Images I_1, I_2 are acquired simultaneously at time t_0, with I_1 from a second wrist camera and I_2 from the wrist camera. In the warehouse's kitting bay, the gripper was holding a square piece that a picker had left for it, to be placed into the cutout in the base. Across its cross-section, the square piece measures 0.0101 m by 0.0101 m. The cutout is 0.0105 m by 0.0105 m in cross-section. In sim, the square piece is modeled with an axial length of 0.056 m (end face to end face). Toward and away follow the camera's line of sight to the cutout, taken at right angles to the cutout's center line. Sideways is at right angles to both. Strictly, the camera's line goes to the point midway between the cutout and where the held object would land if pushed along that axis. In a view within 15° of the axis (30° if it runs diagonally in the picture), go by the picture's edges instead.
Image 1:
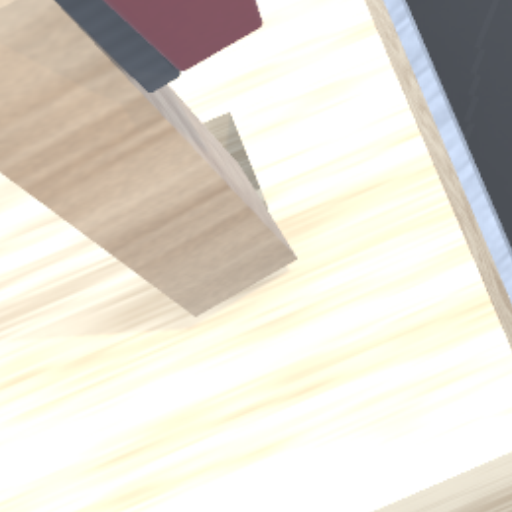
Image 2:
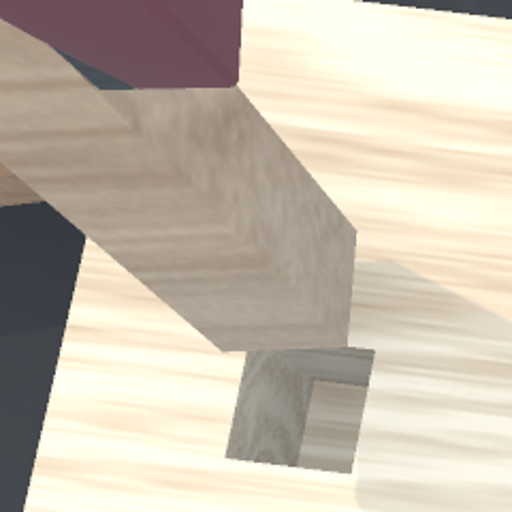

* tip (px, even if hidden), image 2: [293, 294]
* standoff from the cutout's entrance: 4 mm

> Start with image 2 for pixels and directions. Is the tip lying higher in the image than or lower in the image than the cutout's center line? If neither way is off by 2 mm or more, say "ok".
higher

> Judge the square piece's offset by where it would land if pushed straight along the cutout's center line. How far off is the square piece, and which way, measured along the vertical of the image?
8 mm toward the top
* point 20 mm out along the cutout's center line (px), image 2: [200, 337]

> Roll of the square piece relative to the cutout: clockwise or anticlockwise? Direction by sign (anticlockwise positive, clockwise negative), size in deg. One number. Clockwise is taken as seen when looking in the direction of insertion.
+9

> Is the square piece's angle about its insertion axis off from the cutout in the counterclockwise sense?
Yes.
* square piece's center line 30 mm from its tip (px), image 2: [110, 107]
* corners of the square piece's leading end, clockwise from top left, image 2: [245, 246], [351, 241], [342, 343], [234, 347]
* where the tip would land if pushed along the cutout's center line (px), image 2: [308, 306]
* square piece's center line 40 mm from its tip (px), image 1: [29, 65]
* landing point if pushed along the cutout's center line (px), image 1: [235, 256]
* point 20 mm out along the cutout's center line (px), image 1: [91, 84]
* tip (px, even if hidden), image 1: [219, 242]
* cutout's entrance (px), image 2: [300, 403]

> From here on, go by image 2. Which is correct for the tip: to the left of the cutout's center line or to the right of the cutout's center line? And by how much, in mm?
0 mm

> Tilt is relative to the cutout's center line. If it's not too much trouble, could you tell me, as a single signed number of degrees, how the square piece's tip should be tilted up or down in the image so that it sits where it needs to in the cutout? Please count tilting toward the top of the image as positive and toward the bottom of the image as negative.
+6°

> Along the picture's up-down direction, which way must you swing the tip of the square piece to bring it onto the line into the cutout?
Upward
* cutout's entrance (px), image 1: [195, 182]
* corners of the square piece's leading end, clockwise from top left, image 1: [148, 225], [238, 175], [289, 258], [200, 309]

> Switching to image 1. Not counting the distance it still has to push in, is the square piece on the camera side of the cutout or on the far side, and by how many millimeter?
On the camera side, 8 mm.
